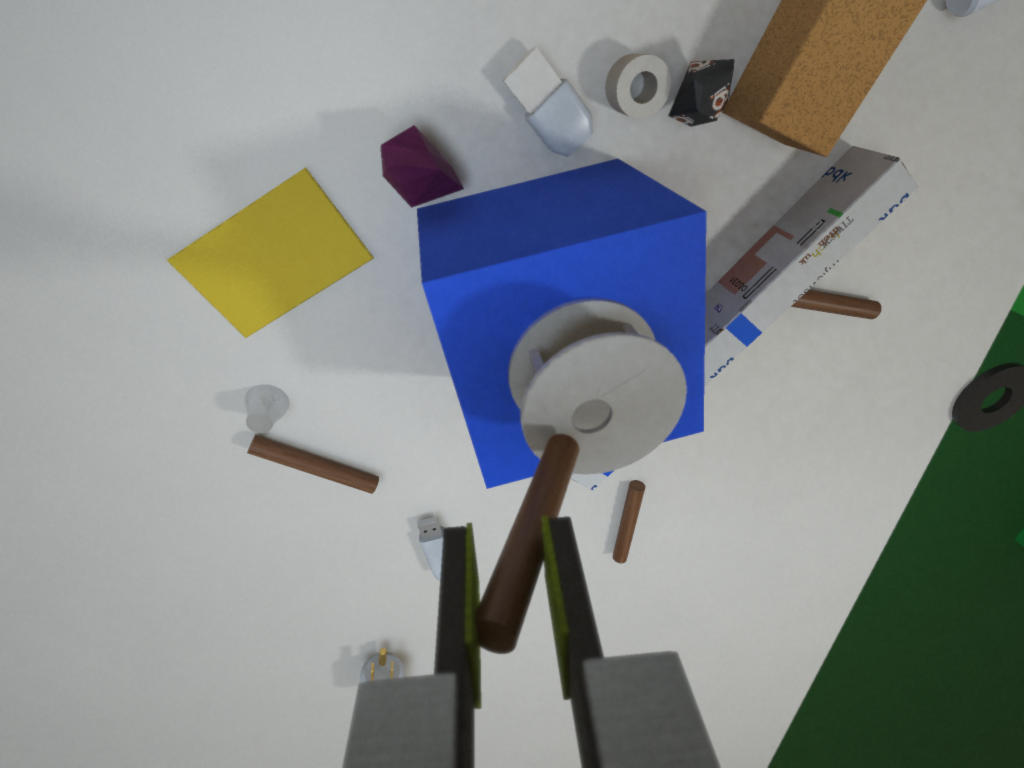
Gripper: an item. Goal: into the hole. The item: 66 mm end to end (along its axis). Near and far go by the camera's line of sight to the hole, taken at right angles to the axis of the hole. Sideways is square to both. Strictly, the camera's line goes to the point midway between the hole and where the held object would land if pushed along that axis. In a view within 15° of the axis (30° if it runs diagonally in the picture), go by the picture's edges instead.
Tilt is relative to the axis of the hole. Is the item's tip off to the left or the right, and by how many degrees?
The right, 23°
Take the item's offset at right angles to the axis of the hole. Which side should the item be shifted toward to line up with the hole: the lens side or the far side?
the lens side
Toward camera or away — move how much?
3.5 mm toward the camera.
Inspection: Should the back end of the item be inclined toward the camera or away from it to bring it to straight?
The back end should be inclined 14° away from the camera.
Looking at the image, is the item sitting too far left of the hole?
Yes
